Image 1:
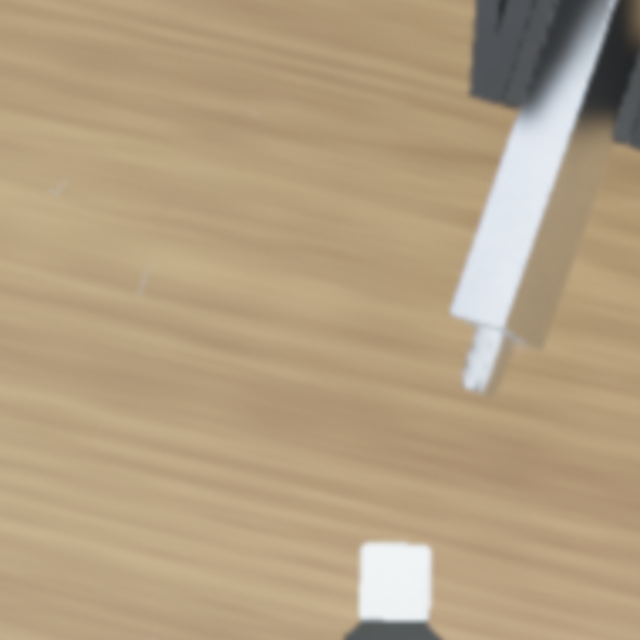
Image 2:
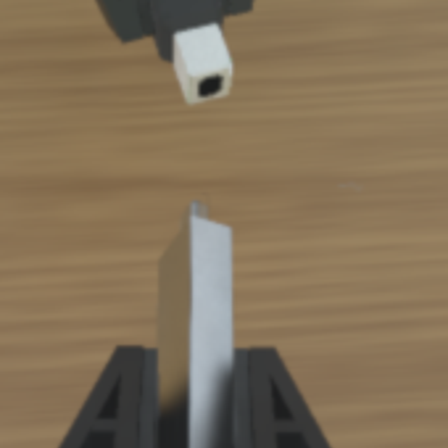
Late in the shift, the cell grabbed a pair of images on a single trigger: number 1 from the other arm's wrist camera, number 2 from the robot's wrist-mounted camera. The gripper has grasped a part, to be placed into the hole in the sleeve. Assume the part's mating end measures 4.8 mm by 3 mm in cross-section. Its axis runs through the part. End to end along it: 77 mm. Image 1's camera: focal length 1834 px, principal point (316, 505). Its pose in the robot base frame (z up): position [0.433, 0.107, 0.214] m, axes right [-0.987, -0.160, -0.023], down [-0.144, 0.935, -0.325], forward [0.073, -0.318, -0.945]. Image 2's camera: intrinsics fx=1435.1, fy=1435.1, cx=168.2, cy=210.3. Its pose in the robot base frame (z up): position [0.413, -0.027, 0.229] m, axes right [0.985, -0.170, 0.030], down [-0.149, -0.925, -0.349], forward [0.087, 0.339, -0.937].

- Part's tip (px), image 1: (476, 391)
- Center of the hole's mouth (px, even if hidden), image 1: (396, 551)
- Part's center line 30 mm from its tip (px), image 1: (578, 96)
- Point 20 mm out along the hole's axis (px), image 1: (402, 347)
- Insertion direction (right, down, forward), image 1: [-0.04, 0.98, -0.21]
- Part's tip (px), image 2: (194, 209)
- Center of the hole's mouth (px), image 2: (210, 86)
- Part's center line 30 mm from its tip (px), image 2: (193, 402)
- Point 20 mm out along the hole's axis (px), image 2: (255, 210)
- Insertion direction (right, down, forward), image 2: [-0.29, -0.86, 0.43]
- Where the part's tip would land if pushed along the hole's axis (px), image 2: (159, 107)
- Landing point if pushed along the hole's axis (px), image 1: (472, 558)
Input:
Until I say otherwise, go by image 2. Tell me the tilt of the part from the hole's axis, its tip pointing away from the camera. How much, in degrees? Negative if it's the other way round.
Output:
16
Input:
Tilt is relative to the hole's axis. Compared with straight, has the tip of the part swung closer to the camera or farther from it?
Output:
farther
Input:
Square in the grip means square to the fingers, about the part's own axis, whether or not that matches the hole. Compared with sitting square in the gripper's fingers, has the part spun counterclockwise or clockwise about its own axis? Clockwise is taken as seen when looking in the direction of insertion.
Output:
Clockwise
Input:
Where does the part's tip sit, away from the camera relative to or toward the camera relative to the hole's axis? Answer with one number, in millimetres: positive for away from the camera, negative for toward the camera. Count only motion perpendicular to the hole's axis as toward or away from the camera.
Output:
0.8
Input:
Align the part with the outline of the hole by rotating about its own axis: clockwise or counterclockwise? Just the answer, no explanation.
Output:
Counterclockwise
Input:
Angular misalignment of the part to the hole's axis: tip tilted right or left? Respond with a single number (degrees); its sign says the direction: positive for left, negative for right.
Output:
-14
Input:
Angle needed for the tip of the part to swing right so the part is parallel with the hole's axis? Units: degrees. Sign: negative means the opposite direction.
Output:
-14
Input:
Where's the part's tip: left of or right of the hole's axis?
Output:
Left
